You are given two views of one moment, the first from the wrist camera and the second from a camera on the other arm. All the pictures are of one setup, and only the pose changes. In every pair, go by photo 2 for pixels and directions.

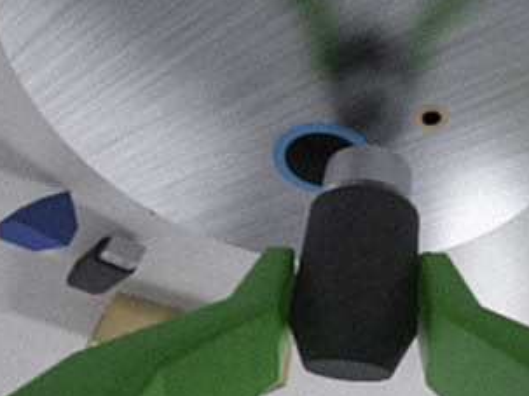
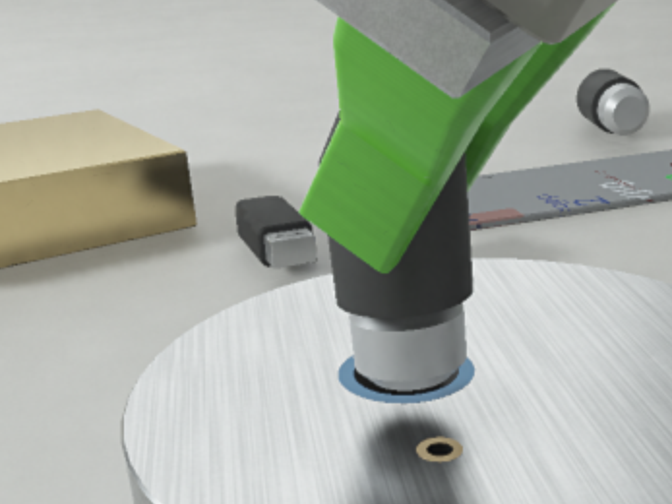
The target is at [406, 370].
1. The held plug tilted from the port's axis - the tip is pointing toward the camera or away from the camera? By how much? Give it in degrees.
4° toward
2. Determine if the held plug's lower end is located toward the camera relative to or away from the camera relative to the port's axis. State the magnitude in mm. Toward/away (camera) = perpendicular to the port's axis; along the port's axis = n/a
12.6 mm toward

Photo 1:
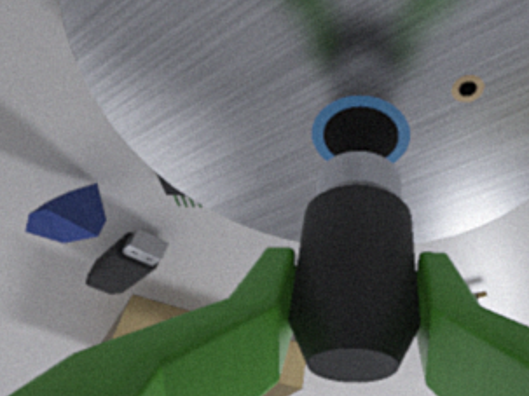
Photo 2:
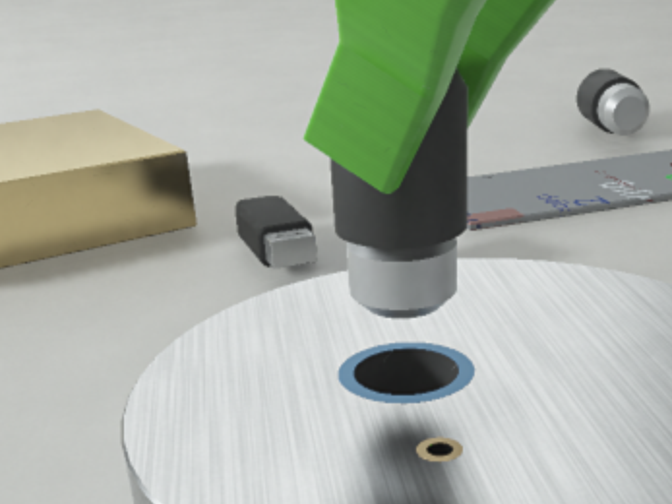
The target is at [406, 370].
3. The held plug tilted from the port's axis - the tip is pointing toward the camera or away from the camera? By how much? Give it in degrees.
0°
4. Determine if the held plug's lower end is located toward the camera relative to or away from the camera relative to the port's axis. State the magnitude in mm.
0.0 mm

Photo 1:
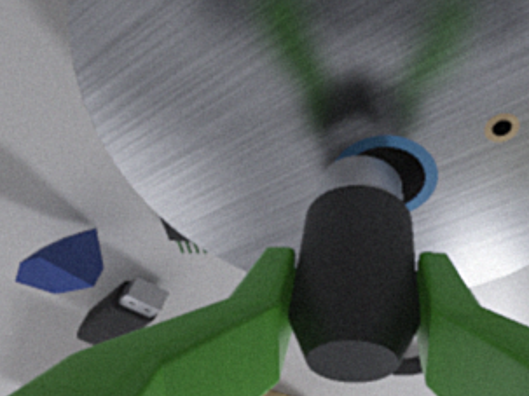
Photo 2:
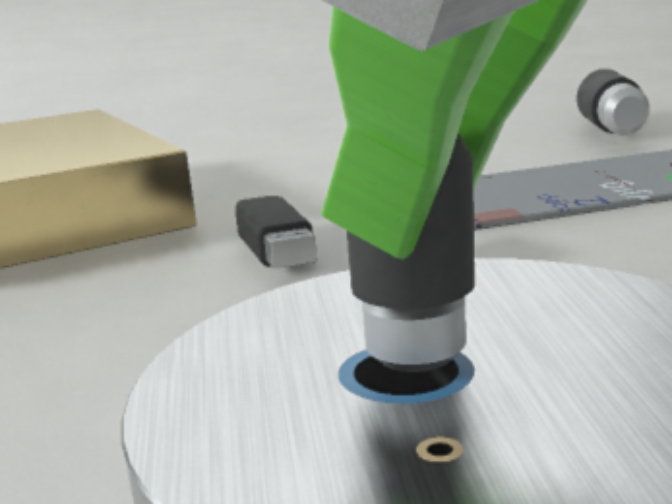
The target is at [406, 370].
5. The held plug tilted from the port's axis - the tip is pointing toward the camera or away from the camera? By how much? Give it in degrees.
1° toward
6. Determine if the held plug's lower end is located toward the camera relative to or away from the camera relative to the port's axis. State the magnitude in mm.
5.2 mm away
